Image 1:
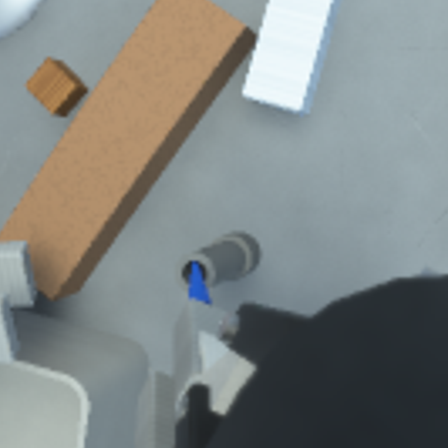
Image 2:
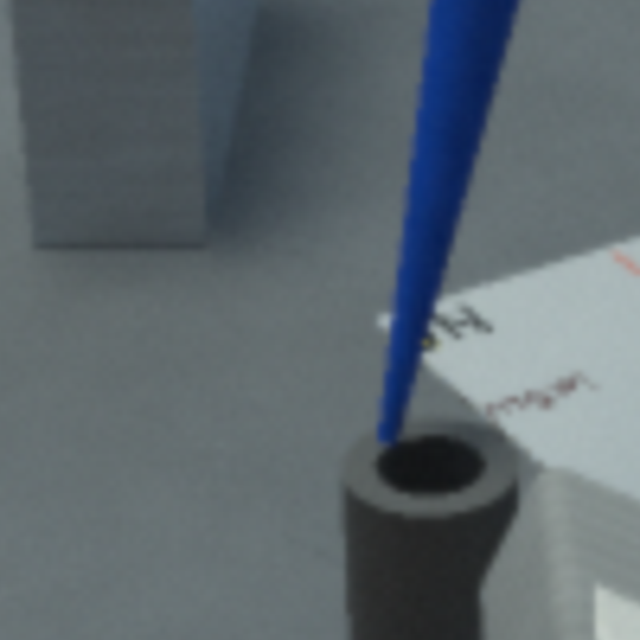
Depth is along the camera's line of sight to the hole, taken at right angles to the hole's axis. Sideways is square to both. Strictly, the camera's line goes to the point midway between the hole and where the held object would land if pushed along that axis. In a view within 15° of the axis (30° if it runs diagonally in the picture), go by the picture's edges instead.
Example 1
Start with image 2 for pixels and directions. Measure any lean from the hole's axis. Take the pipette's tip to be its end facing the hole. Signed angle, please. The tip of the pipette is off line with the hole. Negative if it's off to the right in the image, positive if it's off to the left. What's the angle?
12°
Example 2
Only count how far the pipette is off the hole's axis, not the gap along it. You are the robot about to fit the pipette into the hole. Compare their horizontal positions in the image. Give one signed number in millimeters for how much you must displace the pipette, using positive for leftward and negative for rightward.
-3.0 mm
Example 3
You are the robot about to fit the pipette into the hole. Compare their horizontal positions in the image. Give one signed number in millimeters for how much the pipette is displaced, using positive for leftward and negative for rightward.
+3.0 mm
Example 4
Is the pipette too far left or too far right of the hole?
left
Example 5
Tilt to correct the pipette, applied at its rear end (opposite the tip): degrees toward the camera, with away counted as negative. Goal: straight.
18°
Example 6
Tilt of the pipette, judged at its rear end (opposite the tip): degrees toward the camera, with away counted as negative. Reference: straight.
-18°
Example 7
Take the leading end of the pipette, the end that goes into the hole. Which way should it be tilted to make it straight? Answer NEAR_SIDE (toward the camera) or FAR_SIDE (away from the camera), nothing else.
FAR_SIDE
